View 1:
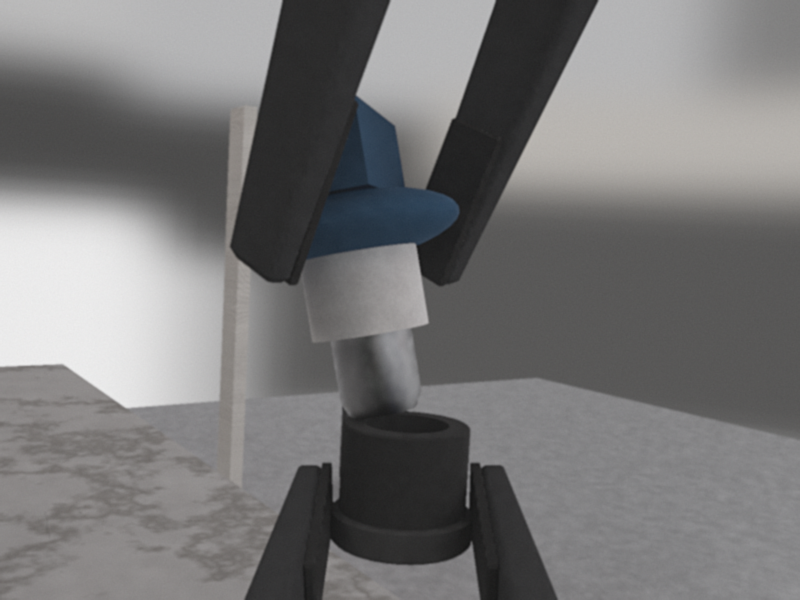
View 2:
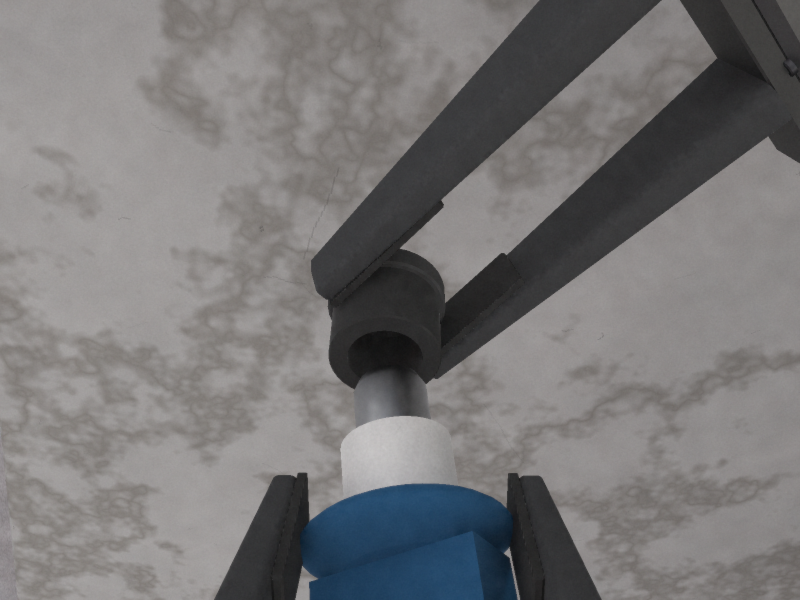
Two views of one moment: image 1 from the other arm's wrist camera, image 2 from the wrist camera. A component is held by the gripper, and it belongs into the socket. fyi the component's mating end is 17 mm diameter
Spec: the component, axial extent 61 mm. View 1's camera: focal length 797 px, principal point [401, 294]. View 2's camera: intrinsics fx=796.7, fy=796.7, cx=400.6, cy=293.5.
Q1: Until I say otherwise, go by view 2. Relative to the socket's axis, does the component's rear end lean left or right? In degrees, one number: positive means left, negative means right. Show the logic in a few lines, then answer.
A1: Leading end at [388, 381]
30 mm back along its center line: [402, 501]
If it were straight, that would be at [386, 487]
The difference has a component of 16.4 px right
At about 4.81 px/mm, that's 16.4 / 4.81 = 3.4 mm
Its rear end leans asin(3.4 / 30) = 7° that way, so its leading end points left
Answer: -7

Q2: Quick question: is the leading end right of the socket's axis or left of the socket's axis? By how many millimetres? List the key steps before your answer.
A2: Leading end at [388, 381], socket at [385, 358]
Gap along the axis ≈ 1.7 mm
Pushed straight in, it lands at [389, 376]
Its miss has a component of 4.5 px right
Scale that way ≈ 4.29 px/mm
Offset = 4.5 / 4.29 = 1.0 mm
Answer: Right, 1.0 mm

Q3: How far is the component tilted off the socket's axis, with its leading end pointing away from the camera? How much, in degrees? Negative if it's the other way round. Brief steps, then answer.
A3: If it were straight, the component would be seen about 46° from end-on
It's seen about 57° from end-on
Its rear end leans 57 - 46 = 11° away from the camera, so its leading end points toward the camera
Answer: -11

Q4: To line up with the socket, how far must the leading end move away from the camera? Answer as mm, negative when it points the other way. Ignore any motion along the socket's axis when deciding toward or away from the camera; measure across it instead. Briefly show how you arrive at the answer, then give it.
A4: View 2: leading end at [388, 381], socket at [385, 358]
View 1: leading end at [383, 410], socket at [406, 423]
Let g be the gap along the axis, d the offset away from view 2's camera, and s the offset to the right in view 2
s ≈ 1.0 mm
In view 2 it looks 5.3 mm out along the axis: 0.7 g + 0.71 d = 5.3
In view 1 it looks 2.3 mm out along the axis: 0.98 g + 0.14 d - 0.16 s = 2.3
Solving: g = 1.7 mm, d = 5.8 mm
Answer: -5.8
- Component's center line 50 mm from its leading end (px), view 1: [344, 174]
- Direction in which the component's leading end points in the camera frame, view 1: [0.16, 0.99, 0.01]
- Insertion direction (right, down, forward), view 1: [-0.06, 1.00, 0.05]
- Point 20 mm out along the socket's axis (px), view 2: [383, 424]
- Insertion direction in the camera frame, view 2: [0.01, -0.64, 0.77]
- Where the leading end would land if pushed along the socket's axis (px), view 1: [383, 418]

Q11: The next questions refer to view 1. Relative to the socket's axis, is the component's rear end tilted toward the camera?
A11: No

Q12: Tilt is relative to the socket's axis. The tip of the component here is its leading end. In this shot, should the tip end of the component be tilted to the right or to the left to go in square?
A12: It should be tilted to the left.

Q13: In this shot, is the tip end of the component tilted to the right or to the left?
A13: It's tilted to the right.
